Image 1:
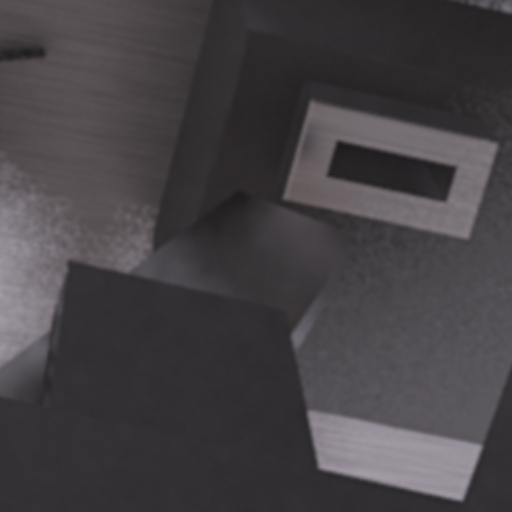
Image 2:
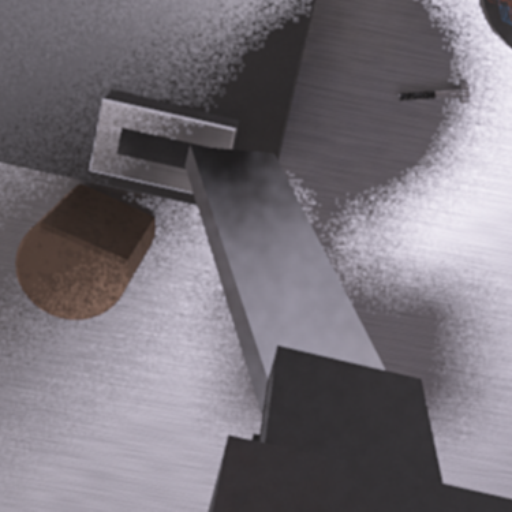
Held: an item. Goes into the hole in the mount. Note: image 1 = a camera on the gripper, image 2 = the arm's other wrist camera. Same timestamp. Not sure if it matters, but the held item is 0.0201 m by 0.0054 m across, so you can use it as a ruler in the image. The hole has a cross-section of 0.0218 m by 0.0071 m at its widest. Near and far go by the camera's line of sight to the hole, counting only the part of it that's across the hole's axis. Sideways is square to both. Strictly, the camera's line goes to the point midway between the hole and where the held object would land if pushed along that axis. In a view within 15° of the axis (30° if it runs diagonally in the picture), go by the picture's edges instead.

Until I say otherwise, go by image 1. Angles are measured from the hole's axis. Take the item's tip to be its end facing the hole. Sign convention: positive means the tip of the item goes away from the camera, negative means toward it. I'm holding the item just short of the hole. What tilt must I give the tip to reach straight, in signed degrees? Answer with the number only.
-21
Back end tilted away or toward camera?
toward
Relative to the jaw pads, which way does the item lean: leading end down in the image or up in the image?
Down
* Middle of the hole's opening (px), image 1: (391,171)
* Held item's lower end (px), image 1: (292,228)
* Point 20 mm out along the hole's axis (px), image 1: (418,229)
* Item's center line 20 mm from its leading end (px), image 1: (264,258)
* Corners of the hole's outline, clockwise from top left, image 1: (336,139), (458,166), (446,203), (325,177)
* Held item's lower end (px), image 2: (230,159)
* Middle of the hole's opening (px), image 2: (161,150)
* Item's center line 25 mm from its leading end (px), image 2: (256,222)
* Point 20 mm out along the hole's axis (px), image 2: (142,174)
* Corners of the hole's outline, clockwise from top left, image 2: (121,127), (207,146), (201,173), (116,154)
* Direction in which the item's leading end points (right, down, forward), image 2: [-0.33, -0.45, 0.83]
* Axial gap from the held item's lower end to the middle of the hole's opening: 0.016 m
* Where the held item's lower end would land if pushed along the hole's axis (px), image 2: (238,141)
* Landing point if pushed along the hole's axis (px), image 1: (280,183)
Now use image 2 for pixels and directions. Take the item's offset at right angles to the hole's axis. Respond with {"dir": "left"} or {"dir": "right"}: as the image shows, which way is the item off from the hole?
{"dir": "right"}
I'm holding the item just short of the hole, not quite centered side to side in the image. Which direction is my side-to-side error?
Rightward.
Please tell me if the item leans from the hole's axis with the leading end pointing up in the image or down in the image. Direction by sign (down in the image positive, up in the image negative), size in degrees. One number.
-15
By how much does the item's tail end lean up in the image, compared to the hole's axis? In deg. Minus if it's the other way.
-15
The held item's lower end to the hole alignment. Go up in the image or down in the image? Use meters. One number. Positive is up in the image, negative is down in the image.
-0.002
